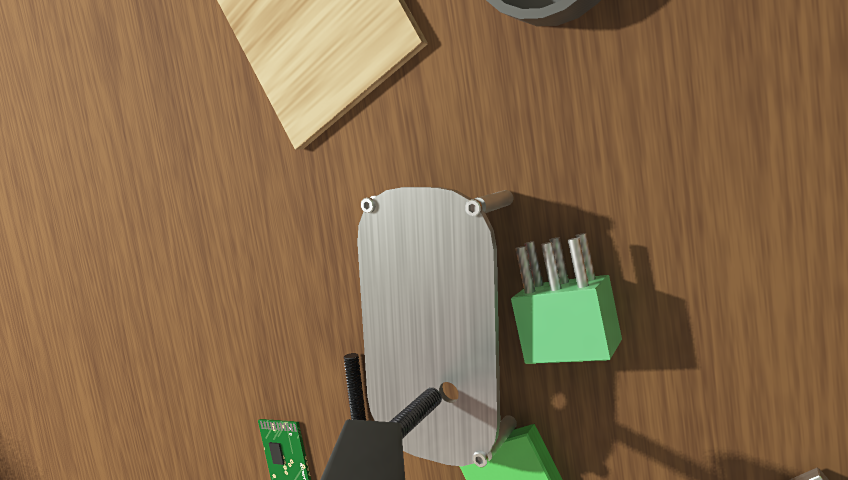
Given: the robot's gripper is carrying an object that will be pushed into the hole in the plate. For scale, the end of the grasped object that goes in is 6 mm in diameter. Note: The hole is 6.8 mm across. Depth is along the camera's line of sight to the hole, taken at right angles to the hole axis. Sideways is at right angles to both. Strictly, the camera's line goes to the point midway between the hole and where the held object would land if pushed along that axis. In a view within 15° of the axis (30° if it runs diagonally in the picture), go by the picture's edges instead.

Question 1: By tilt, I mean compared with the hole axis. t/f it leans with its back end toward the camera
false
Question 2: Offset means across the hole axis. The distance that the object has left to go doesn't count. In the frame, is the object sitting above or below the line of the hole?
Above
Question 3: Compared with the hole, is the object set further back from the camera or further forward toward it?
Further back
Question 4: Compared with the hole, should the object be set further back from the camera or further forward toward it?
Further forward
